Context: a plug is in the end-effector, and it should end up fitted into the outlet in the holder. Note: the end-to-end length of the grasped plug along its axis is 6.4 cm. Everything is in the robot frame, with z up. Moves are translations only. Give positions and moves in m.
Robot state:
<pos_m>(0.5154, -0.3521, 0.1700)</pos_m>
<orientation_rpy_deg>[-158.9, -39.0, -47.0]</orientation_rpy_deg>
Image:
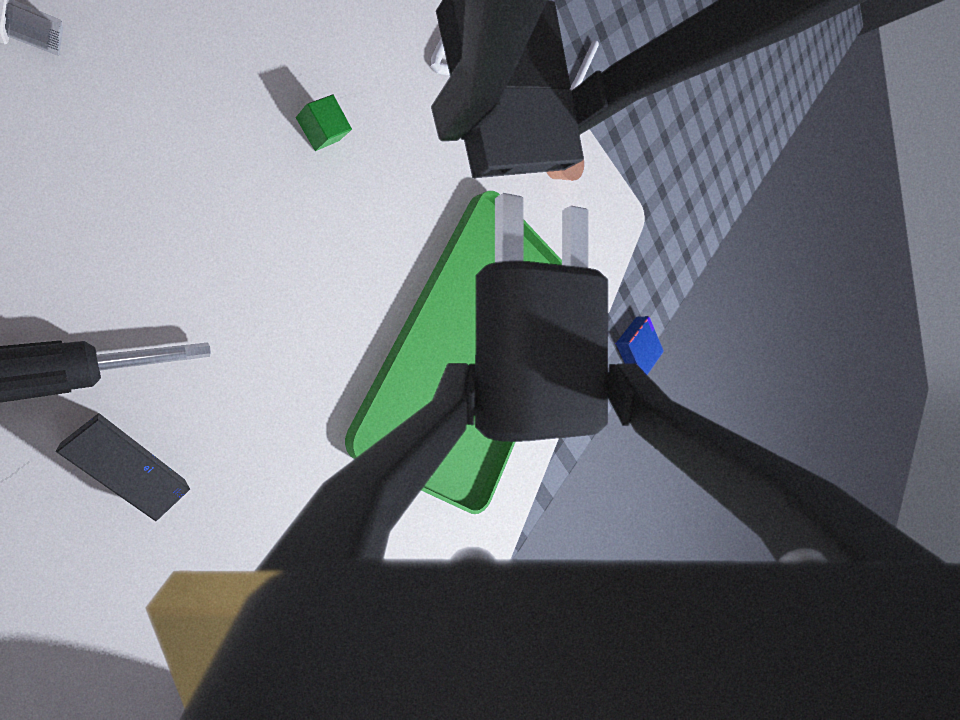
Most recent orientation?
[-158.9, -39.0, -47.0]
